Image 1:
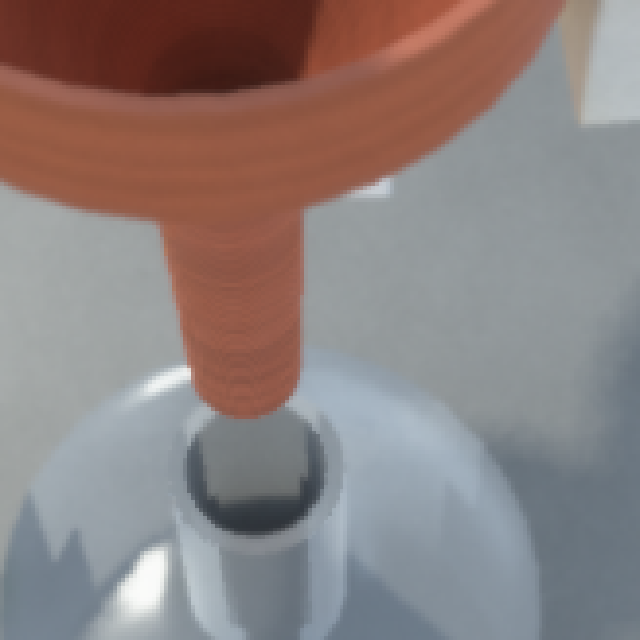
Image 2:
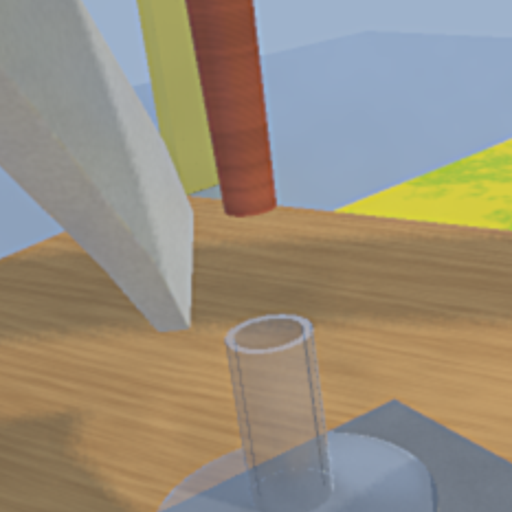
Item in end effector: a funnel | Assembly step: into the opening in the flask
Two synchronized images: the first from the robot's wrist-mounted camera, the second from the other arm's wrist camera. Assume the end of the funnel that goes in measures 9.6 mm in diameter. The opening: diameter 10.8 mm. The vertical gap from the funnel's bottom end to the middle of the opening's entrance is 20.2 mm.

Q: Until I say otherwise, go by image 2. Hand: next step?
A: It's lined up and straight, so guide it straight in.
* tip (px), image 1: (245, 366)
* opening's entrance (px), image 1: (256, 468)
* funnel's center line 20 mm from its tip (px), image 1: (234, 243)
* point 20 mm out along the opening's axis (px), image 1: (245, 367)
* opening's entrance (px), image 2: (269, 333)
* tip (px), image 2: (250, 208)
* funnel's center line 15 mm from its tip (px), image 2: (235, 108)
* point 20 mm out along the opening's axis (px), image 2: (250, 209)
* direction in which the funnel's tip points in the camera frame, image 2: [0.09, 0.94, 0.32]
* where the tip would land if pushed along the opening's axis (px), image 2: (269, 333)
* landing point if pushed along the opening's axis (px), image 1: (256, 468)
